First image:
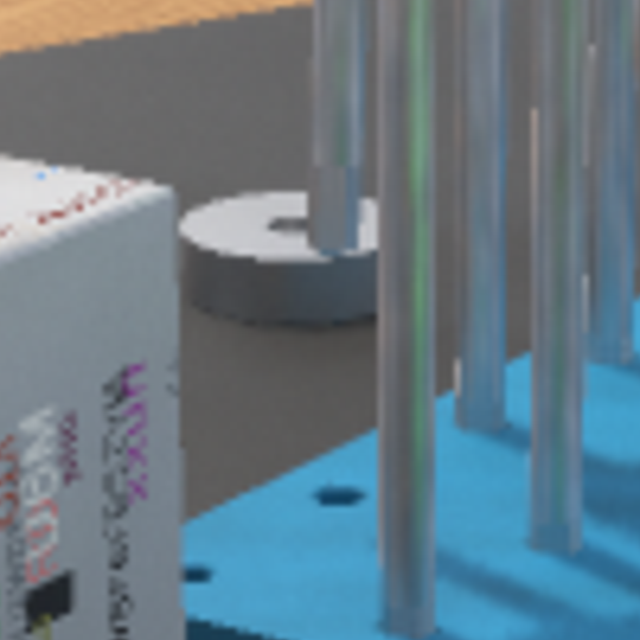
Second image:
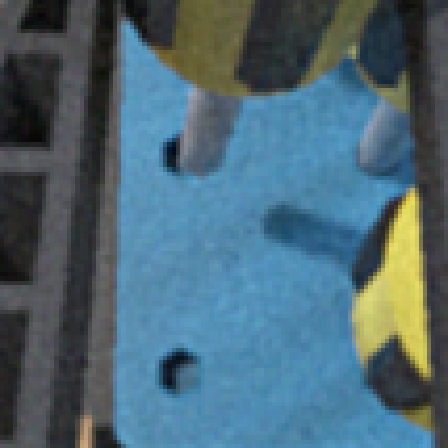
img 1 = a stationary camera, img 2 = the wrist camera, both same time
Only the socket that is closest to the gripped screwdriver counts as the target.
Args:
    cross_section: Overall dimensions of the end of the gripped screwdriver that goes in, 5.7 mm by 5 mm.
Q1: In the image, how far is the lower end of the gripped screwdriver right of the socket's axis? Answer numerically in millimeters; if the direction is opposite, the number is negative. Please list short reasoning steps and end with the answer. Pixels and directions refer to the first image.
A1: Leading end at (332, 248), socket at (339, 494)
Gap along the axis ≈ 30.2 mm
Pushed straight in, it lands at (334, 513)
Its miss has a component of 5.8 px left
Scale that way ≈ 9.07 px/mm
Offset = 5.8 / 9.07 = 0.6 mm
Final answer: -0.6
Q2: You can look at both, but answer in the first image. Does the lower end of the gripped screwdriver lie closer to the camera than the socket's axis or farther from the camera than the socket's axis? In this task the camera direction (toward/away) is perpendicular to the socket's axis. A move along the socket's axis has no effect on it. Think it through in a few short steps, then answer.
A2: Leading end at (332, 248), socket at (339, 494)
Gap along the axis ≈ 30.2 mm
Pushed straight in, it lands at (334, 513)
Its miss has a component of 18.7 px closer to the camera
Scale that way ≈ 3.14 px/mm
Offset = 18.7 / 3.14 = 6.0 mm
Final answer: Closer
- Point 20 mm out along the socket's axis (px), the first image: (338, 322)
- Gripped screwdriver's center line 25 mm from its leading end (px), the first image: (340, 22)
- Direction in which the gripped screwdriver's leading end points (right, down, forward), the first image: [-0.03, 0.92, 0.38]
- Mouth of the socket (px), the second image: (182, 155)
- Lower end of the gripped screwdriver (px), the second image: (202, 156)
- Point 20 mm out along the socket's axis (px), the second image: (181, 129)
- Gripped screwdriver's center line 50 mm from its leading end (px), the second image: (224, 68)
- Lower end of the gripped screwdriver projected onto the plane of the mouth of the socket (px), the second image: (202, 193)
